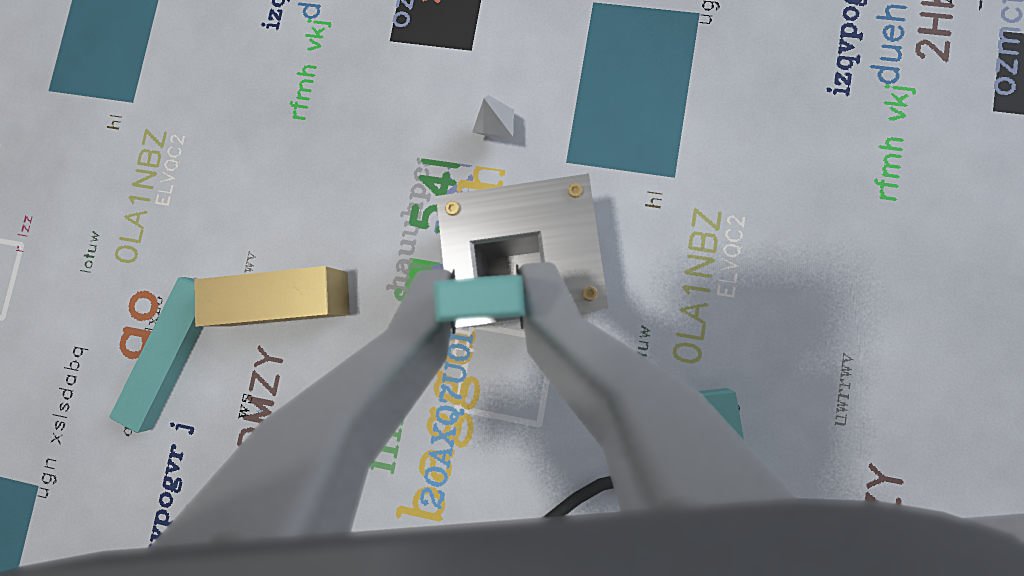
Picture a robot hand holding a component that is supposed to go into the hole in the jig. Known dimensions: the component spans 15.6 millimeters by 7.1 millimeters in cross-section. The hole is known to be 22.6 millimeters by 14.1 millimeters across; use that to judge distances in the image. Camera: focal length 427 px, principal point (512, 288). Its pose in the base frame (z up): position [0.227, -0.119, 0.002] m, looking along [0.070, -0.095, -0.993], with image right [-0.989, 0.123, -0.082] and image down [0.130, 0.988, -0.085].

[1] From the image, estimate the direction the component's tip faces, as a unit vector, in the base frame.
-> [0.08, -0.13, -0.99]

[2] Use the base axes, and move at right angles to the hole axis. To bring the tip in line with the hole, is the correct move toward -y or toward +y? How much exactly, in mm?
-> -y, 8.9 mm

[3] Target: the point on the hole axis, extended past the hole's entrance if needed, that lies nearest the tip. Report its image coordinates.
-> (507, 258)

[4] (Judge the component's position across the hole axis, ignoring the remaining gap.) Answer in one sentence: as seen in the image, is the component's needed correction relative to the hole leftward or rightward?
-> Its needed correction is rightward.

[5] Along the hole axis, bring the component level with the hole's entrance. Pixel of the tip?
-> (492, 287)

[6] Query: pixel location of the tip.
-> (491, 286)

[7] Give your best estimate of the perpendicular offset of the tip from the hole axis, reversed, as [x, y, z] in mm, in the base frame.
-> [-6.5, -8.9, 0.0]

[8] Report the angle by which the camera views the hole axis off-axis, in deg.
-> 10°

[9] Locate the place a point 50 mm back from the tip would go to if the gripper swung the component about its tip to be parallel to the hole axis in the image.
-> (461, 266)

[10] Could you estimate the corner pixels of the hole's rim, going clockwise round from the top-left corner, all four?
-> (473, 243), (537, 234), (543, 275), (477, 284)

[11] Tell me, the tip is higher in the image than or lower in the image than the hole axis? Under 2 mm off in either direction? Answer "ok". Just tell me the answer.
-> Lower

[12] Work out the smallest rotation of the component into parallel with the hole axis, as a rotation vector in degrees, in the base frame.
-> [7, 5, 0]

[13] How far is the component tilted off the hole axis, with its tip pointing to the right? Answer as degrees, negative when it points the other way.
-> -6

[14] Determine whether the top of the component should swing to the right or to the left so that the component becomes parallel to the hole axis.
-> Left

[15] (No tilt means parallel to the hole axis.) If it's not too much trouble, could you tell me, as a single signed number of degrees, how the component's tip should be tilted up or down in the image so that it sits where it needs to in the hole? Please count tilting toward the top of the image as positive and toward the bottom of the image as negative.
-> -7°

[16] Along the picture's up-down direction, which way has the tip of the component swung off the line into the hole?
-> Upward

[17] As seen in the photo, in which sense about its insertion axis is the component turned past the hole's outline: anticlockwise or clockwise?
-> clockwise

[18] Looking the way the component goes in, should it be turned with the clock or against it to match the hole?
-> Against it

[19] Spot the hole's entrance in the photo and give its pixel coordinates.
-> (507, 259)

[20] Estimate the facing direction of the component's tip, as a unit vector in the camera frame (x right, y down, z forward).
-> [-0.02, -0.03, 1.00]

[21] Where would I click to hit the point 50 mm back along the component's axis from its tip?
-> (484, 293)

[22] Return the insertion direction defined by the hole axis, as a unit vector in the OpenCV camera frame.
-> [0.08, 0.09, 0.99]

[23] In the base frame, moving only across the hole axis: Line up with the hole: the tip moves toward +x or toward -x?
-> -x

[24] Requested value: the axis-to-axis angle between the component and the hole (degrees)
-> 9°

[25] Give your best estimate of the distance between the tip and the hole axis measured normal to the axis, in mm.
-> 11.0 mm
